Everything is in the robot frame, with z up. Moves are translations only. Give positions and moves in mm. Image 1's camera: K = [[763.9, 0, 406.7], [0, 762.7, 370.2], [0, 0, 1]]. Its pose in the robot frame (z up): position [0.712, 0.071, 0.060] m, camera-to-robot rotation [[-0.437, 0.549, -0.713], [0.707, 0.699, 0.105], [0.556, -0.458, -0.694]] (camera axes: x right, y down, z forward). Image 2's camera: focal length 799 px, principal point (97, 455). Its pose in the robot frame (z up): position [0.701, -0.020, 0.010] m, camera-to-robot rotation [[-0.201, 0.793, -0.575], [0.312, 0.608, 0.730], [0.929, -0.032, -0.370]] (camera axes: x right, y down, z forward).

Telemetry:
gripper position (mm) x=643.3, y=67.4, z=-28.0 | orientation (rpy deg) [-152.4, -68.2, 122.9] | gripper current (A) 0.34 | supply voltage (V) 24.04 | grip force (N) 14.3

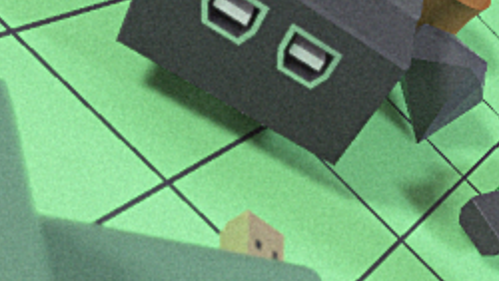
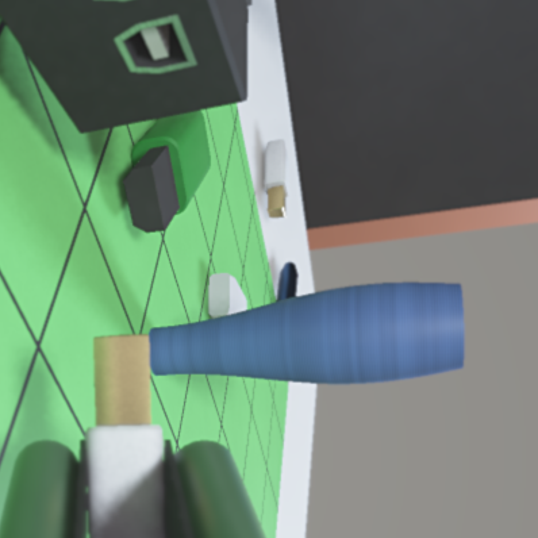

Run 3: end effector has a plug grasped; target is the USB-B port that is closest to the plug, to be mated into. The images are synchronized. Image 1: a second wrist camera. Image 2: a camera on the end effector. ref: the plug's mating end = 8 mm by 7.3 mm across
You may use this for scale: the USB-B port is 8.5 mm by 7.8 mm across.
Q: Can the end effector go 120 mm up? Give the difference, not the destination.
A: x=0.0, y=0.0, z=120.0
